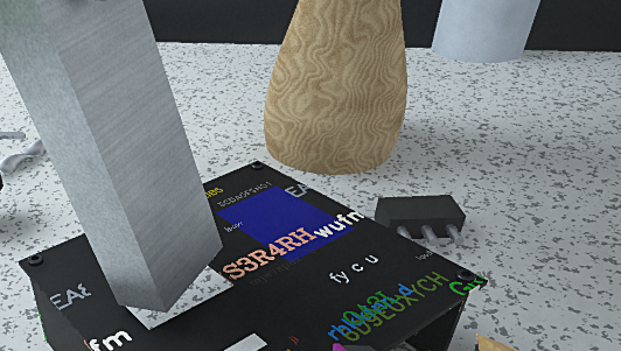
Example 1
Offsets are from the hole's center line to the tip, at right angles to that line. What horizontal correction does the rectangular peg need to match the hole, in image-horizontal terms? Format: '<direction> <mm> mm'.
right 0.9 mm
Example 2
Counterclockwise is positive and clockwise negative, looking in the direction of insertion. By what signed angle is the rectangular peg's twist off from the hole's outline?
+21°
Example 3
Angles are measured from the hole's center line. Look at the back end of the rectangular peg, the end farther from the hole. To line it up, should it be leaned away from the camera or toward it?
Toward it
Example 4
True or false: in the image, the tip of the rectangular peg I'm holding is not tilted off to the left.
True
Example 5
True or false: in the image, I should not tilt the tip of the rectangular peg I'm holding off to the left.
False
